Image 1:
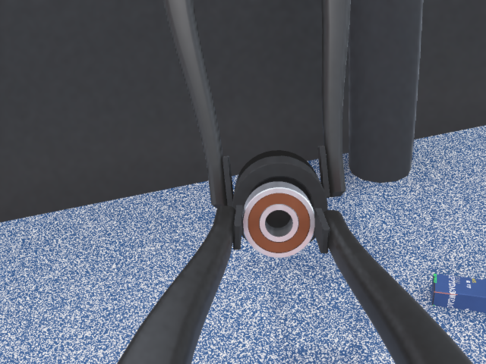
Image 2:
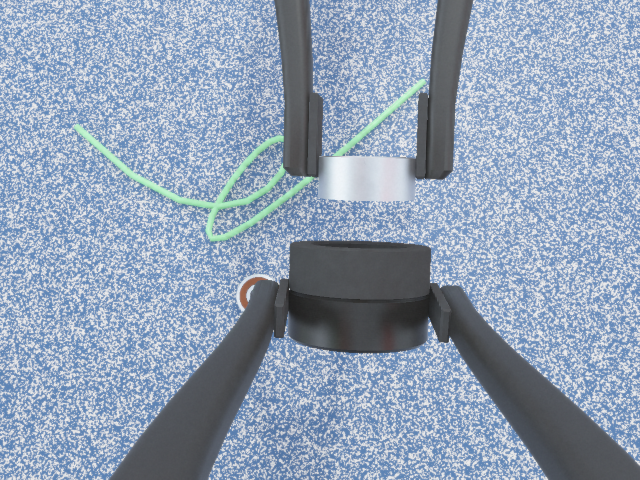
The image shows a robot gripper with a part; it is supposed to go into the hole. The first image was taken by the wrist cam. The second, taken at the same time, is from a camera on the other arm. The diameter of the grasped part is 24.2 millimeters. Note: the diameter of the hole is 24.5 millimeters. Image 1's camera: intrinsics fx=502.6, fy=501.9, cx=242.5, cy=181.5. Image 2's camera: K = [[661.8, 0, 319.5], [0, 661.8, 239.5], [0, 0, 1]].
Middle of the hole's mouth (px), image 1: (279, 209)
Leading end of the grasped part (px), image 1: (277, 215)
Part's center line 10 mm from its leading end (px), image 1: (278, 223)
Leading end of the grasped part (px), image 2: (366, 198)
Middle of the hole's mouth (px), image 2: (360, 244)
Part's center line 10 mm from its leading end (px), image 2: (367, 158)
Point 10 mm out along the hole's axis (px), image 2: (361, 205)
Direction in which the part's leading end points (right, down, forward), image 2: [-0.02, 0.99, 0.12]
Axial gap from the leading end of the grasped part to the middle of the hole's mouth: 0.0118 m
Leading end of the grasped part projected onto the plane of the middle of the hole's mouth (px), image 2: (364, 245)
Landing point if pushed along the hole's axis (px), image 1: (276, 205)
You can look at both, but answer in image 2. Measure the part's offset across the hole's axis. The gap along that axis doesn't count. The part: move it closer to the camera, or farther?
Farther
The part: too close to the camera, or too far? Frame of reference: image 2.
Too close
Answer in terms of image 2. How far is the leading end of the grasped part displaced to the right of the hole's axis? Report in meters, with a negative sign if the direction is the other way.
0.0012
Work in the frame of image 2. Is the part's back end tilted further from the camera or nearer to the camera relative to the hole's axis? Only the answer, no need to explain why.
Nearer
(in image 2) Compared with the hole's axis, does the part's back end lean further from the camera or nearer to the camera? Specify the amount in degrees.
3° nearer
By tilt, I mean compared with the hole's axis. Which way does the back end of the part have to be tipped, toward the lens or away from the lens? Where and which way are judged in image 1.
Away from the lens
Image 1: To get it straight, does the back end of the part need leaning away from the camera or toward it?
Away from the camera
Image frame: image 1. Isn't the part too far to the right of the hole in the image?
No
